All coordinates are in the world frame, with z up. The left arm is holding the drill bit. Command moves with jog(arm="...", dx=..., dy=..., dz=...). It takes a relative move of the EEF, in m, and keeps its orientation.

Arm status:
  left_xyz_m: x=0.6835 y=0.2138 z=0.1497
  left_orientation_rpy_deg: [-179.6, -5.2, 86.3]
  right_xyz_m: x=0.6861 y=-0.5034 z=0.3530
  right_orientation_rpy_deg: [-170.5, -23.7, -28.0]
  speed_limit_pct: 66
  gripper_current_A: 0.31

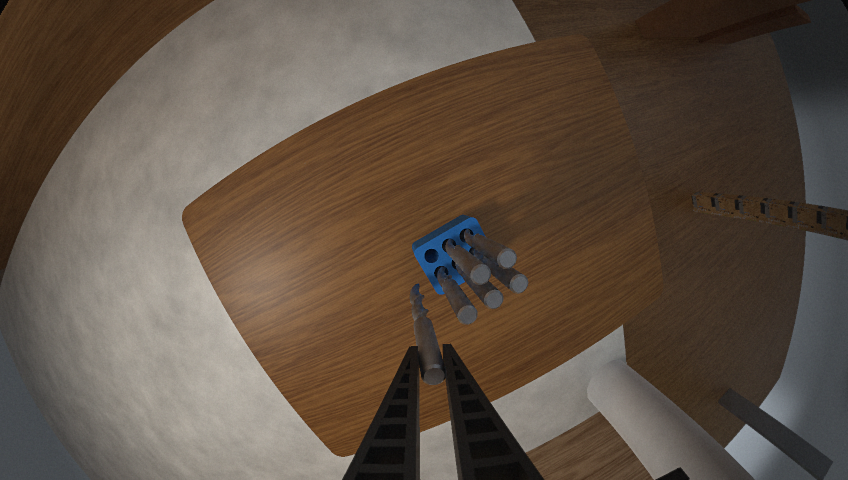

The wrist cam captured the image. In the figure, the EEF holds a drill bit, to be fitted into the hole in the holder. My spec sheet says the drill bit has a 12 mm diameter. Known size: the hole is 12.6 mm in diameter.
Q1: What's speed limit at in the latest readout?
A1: 66%
